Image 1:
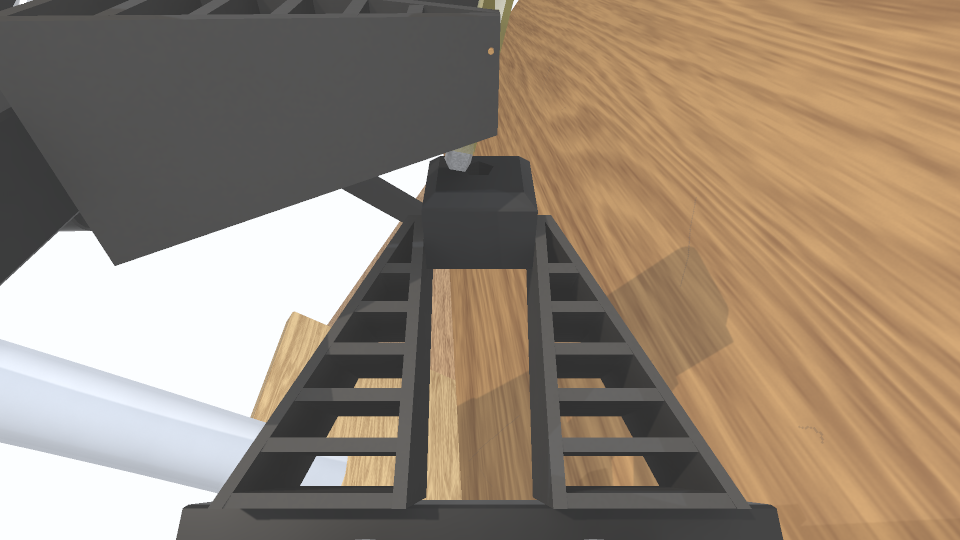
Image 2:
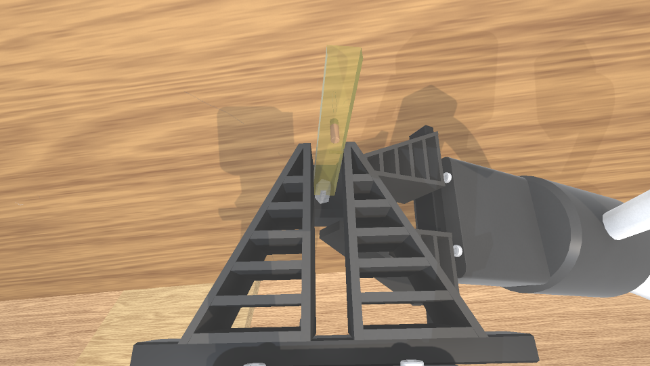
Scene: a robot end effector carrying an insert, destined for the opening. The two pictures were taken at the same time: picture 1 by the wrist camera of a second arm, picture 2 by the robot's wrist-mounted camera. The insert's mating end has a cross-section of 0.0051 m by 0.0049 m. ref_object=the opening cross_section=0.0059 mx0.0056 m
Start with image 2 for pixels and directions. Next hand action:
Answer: Swing the insert's rear end 7.1 degrees left and 12.6 degrees closer to the camera, pivoting on its leading end. Shift the insert 0.5 mm right and 4.1 mm farther from the camera. Then push it straight in.
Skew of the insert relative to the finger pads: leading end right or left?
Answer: left
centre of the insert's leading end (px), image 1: [457, 164]
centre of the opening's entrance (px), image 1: [478, 168]
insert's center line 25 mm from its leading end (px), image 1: [488, 32]
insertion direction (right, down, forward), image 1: [0.00, 0.76, 0.65]
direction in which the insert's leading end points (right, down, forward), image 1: [-0.23, 0.67, 0.71]
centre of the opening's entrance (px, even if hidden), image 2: [322, 188]
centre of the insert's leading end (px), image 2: [322, 198]
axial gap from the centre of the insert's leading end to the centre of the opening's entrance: 0.9 mm
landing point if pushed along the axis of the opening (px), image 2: [322, 198]
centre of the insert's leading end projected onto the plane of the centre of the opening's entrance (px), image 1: [457, 168]
